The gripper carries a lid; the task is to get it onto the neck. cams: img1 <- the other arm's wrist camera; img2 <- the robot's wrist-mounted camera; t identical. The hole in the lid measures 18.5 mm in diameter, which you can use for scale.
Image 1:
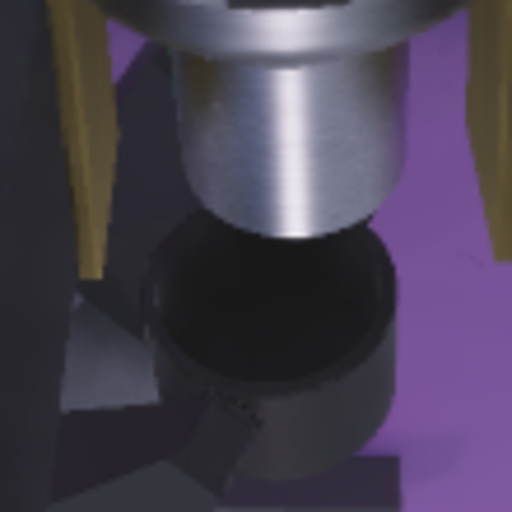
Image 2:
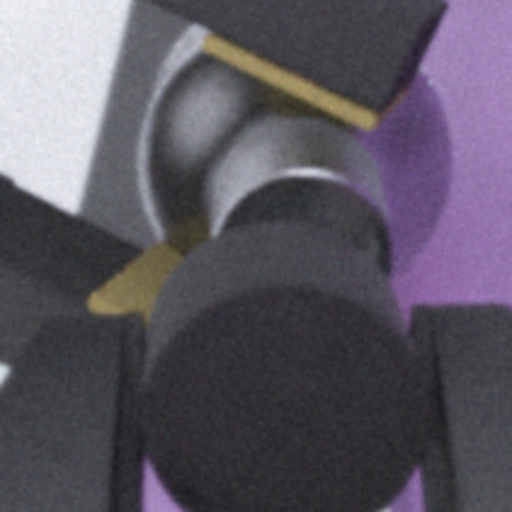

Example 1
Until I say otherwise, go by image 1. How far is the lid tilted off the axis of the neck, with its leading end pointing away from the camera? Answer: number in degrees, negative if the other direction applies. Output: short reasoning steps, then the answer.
Leading end at (268, 287)
10 mm back along its center line: (274, 350)
If it were straight, that would be at (272, 353)
The difference has a component of 3.4 px further from the camera
At about 9.39 px/mm, that's 3.4 / 9.39 = 0.4 mm
Its tail end leans asin(0.4 / 10) = 2° that way, so its leading end points nearer to the camera
Answer: -2
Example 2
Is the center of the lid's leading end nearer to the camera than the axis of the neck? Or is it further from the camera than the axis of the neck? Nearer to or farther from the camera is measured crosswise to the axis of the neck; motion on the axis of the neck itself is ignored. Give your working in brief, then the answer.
Image 1: leading end at (268, 287), neck at (294, 152)
Image 2: leading end at (275, 341), neck at (302, 259)
Let g be the gap along the axis, d the offset away from image 1's camera, and s the offset to the right in image 1
s ≈ -2.6 mm
In image 1 it looks 11.2 mm out along the axis: 0.65 g - 0.76 d - 0.01 s = 11.2
In image 2 it looks -2.8 mm across the axis (right is positive): 0.87 d + 0.49 s = -2.8
Solving: g = 15.1 mm, d = -1.8 mm
Answer: Nearer
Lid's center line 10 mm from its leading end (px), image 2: (281, 393)
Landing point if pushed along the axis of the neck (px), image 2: (273, 276)
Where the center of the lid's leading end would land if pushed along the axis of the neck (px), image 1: (261, 171)
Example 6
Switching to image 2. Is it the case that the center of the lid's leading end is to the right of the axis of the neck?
No
